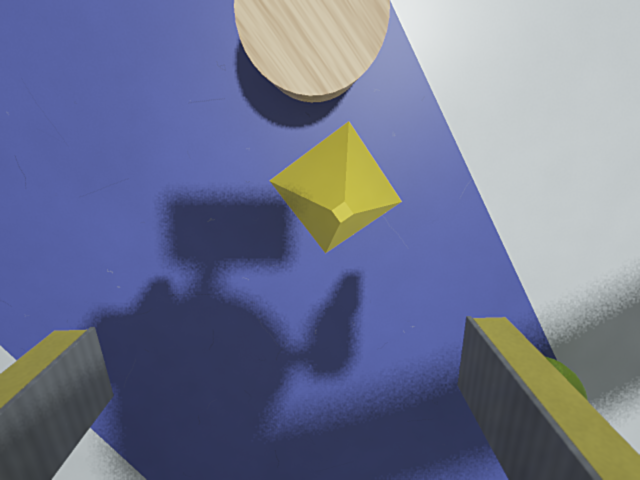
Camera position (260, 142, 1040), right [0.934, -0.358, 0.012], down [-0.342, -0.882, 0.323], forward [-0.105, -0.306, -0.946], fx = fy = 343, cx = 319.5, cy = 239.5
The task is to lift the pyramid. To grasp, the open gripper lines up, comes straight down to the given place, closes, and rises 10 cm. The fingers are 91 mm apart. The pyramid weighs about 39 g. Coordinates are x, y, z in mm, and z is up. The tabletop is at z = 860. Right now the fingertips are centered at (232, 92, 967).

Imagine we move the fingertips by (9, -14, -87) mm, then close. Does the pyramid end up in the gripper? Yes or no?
No
